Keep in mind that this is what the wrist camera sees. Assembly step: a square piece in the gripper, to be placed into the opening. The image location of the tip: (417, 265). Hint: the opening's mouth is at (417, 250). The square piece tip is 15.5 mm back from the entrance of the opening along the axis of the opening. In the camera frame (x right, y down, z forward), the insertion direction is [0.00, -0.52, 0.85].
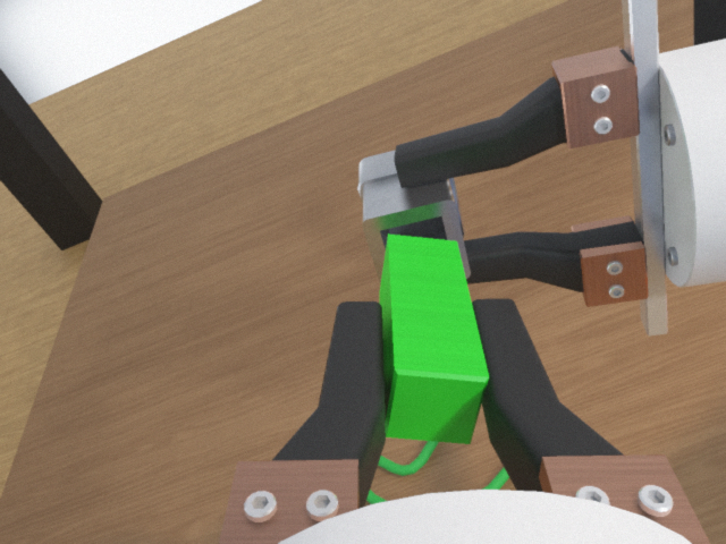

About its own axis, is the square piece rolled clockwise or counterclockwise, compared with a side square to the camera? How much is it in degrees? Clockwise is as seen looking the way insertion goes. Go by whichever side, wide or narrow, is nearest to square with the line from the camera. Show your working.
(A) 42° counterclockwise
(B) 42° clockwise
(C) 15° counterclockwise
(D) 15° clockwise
Across its tip, its midline runs from (386, 262) to (447, 268)
Square to the camera, that would run from (386, 269) to (448, 262)
So it's rolled about 15° clockwise
Final answer: D
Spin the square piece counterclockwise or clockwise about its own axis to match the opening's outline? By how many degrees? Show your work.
Across its tip, its midline runs from (386, 262) to (447, 268)
Matched to the opening, that would run from (386, 272) to (447, 258)
So it's rolled about 22° clockwise
Final answer: counterclockwise, 22°
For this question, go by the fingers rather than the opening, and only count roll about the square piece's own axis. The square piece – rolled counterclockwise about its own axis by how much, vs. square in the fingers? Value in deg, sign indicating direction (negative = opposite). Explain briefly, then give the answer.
Across its tip, its midline runs from (386, 262) to (447, 268)
Square in the fingers, that would run from (386, 266) to (448, 265)
So it's rolled about 8° clockwise
Final answer: -8
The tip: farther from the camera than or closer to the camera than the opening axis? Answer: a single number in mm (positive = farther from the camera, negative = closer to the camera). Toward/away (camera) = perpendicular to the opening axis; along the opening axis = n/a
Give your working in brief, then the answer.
Tip at (417, 265), opening at (417, 250)
Gap along the axis ≈ 15.5 mm
Pushed straight in, it lands at (413, 235)
Its miss has a component of 15.2 px closer to the camera
Scale that way ≈ 3.3 px/mm
Offset = 15.2 / 3.3 = 4.6 mm
Final answer: -4.6
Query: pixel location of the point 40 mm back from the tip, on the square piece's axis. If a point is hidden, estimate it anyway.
(430, 375)
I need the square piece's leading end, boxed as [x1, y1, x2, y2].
[382, 235, 453, 294]
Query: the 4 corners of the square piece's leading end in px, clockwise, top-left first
(390, 235), (453, 242), (442, 294), (382, 288)
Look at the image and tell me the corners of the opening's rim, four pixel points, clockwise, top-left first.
(379, 230), (441, 216), (454, 268), (394, 282)
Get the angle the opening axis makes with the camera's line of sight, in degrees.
30°
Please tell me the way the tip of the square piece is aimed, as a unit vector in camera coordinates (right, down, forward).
[0.00, -0.52, 0.85]
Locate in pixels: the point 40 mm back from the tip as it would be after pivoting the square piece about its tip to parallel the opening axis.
(430, 375)
